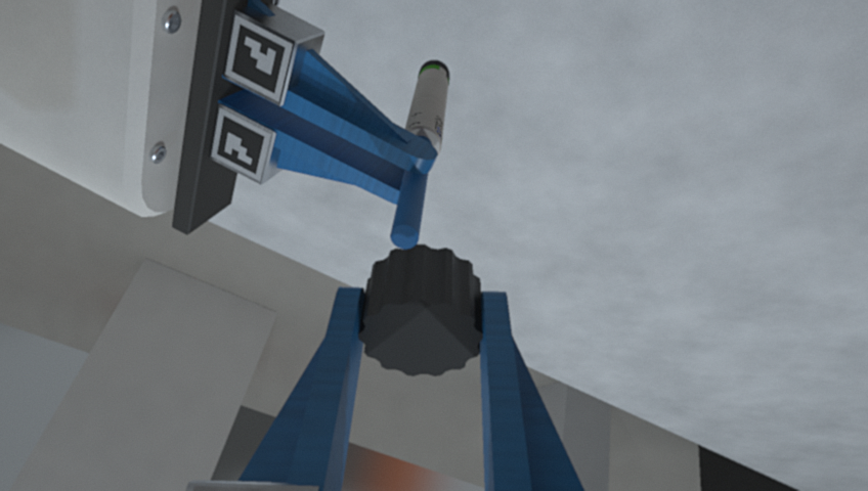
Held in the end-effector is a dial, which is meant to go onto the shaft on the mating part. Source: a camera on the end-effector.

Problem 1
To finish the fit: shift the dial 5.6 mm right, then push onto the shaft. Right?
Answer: No. That move goes the wrong way. Swing the dial's rear end 2.6° left and 6.8° closer to the camera, pivoting on its leading end. Shift the dial 5.6 mm left. Then guide it straight on.
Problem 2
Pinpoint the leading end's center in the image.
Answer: (424, 285)
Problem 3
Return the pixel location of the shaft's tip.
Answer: (404, 237)
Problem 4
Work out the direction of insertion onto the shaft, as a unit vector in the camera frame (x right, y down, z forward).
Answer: [0.06, -0.59, 0.81]
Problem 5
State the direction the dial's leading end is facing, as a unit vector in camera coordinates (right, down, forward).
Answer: [0.03, -0.68, 0.73]
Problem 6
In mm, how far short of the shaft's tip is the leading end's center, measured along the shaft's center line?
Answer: 15.3 mm
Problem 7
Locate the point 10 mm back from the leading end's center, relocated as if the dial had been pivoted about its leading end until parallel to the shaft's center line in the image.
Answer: (420, 320)
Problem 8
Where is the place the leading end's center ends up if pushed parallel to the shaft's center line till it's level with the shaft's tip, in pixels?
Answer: (429, 241)
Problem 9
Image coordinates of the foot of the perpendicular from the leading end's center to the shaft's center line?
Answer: (396, 280)
